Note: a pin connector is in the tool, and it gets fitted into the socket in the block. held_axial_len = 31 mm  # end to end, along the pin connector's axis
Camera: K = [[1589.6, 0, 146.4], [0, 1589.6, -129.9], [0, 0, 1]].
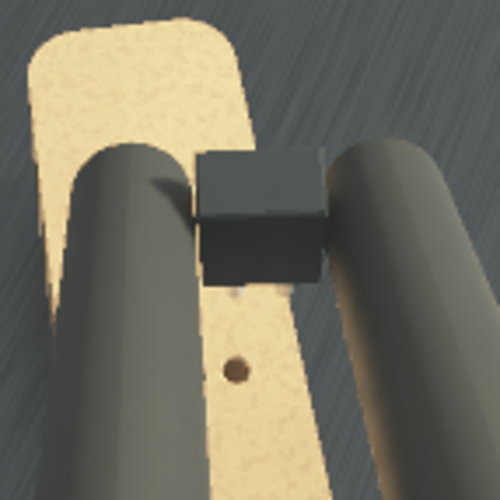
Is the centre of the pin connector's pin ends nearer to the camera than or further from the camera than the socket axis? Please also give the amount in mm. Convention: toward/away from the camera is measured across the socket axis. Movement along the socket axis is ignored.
1.8 mm further
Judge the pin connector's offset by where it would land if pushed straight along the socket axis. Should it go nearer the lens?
Yes
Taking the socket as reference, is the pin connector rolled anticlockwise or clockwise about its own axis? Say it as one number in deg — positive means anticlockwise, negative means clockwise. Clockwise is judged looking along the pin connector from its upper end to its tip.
-8
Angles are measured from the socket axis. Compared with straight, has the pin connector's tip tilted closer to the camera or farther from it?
Farther from the camera.
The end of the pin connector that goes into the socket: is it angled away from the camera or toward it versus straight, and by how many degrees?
Away from the camera, 9°
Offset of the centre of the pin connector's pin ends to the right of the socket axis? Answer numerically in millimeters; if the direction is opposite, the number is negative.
3.6
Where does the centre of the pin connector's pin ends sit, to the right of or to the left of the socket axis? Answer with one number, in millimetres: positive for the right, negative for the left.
3.6
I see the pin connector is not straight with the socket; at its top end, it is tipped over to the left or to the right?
It is tipped to the left.
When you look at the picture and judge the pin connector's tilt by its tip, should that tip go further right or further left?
The tip should go further left.
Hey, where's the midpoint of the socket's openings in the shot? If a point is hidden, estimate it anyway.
(212, 372)
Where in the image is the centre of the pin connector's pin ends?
(259, 288)
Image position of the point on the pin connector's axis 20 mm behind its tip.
(259, 222)
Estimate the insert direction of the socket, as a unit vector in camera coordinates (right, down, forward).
[-0.02, 0.64, 0.77]
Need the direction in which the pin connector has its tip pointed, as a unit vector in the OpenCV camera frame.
[0.06, 0.52, 0.85]
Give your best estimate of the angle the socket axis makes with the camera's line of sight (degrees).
23
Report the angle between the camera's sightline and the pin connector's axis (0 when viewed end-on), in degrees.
17
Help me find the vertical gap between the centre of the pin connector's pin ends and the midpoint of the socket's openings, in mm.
18.8
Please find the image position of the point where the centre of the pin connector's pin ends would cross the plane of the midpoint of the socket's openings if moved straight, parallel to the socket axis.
(247, 362)
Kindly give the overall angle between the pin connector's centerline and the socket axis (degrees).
9
